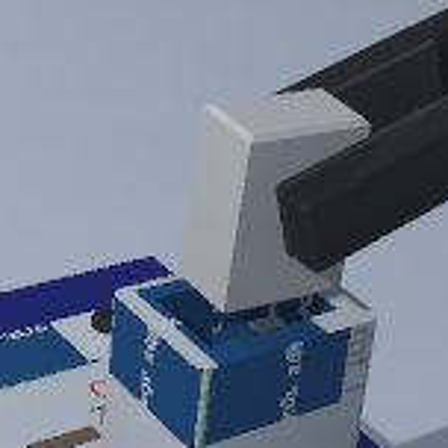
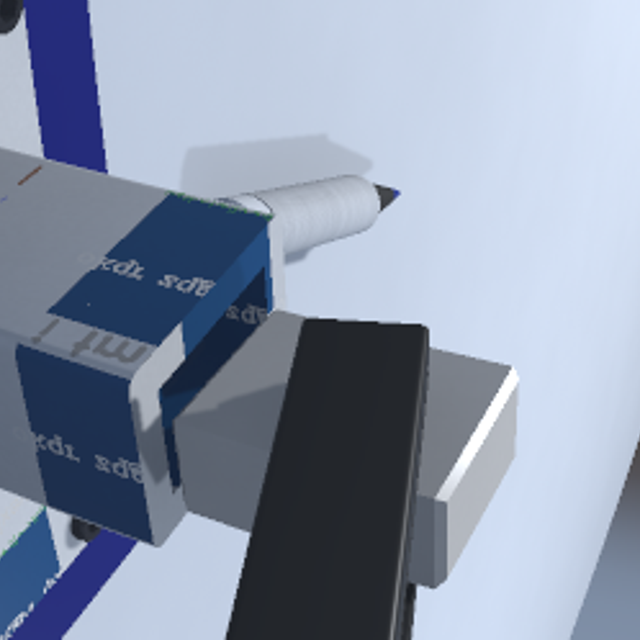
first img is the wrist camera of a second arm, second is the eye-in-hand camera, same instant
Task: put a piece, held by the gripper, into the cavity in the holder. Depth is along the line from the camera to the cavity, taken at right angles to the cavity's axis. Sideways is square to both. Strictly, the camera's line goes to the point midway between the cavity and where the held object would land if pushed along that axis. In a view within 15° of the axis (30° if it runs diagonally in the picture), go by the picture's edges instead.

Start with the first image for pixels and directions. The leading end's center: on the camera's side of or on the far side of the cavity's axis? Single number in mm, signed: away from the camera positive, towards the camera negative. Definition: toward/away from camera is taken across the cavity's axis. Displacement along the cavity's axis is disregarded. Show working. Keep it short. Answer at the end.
The first image: leading end at (258, 284), cavity at (247, 304)
The second image: leading end at (225, 405), cavity at (219, 378)
Let g be the gap along the axis, d the offset away from the first image's camera, and s the offset to the right in the first image
s ≈ 1.2 mm
In the first image it looks 2.7 mm out along the axis: 0.86 g + 0.51 d = 2.7
In the second image it looks 2.4 mm across the axis (down is positive): 1.0 d + 0.09 s = 2.4
Solving: g = 1.8 mm, d = 2.3 mm
=> 2.3

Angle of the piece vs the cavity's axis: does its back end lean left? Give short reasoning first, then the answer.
Leading end at (258, 284)
20 mm back along its center line: (281, 149)
If it were straight, that would be at (276, 148)
The difference has a component of 5.8 px right
At about 7.86 px/mm, that's 5.8 / 7.86 = 0.7 mm
Its back end leans asin(0.7 / 20) = 2° that way, so its leading end points left
=> no

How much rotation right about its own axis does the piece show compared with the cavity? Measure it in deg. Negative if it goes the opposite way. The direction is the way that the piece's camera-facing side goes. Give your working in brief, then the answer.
Across its leading end, its midline runs from (204, 296) to (310, 273)
Matched to the cavity, that would run from (205, 297) to (310, 272)
So it's rolled about 1° left
=> -1

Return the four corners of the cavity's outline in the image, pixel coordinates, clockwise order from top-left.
(153, 298), (281, 265), (338, 309), (209, 346)

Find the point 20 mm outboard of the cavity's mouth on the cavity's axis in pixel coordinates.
(264, 167)

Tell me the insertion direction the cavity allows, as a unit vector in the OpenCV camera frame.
[-0.13, 0.91, 0.39]

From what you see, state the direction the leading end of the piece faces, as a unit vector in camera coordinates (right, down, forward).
[-0.16, 0.91, 0.39]

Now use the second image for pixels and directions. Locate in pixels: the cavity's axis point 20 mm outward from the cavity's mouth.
(418, 431)

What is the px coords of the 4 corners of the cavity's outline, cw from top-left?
(264, 265), (271, 366), (172, 495), (157, 390)

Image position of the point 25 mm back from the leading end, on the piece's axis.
(479, 476)

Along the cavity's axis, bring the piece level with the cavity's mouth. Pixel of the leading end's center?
(208, 400)

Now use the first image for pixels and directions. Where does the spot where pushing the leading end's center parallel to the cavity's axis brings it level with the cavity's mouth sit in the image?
(257, 296)

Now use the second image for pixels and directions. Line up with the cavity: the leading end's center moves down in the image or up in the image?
up

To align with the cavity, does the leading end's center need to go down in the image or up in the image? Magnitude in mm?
up, 2.4 mm
